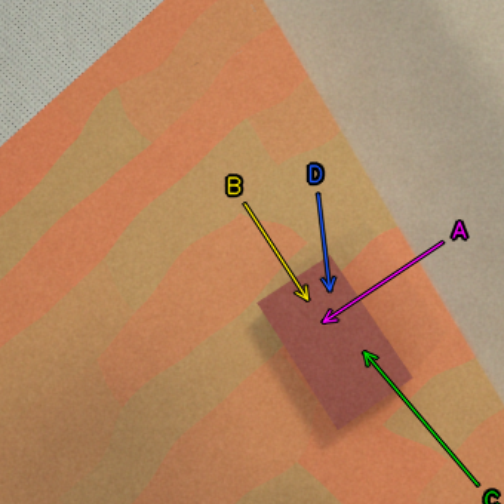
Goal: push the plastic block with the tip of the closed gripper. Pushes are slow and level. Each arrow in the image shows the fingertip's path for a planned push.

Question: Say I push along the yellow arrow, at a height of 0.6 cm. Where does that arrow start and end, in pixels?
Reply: From (244, 203) to (307, 299)

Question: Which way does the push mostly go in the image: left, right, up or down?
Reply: down

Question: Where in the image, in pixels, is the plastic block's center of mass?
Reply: (335, 341)

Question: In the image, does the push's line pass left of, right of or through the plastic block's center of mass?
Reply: Through it

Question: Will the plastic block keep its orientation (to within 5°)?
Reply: Yes
